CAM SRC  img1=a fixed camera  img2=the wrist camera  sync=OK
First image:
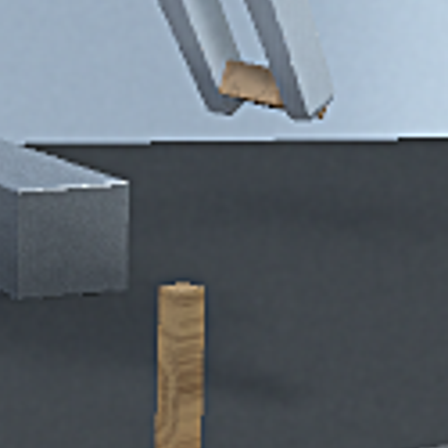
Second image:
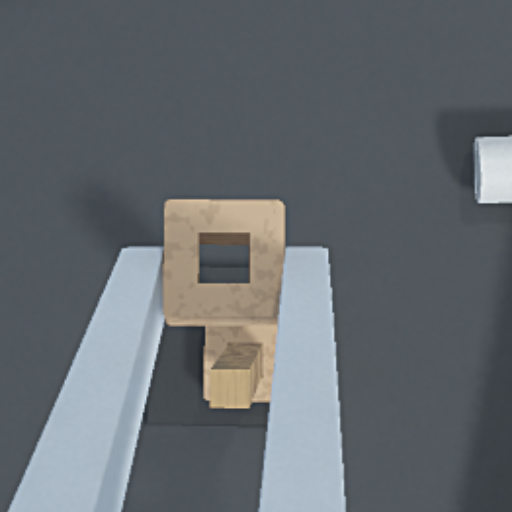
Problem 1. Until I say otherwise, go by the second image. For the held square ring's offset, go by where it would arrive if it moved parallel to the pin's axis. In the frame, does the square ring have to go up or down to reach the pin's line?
It has to go down in the frame.
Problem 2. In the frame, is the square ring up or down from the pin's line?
It's up from the line in the frame.
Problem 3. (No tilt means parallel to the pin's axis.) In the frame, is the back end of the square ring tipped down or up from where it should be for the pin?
up
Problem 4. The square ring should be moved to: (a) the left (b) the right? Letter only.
a
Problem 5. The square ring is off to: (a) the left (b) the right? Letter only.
b
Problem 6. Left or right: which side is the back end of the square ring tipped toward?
Right
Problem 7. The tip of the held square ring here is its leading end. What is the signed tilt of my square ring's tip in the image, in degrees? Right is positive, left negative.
-5°
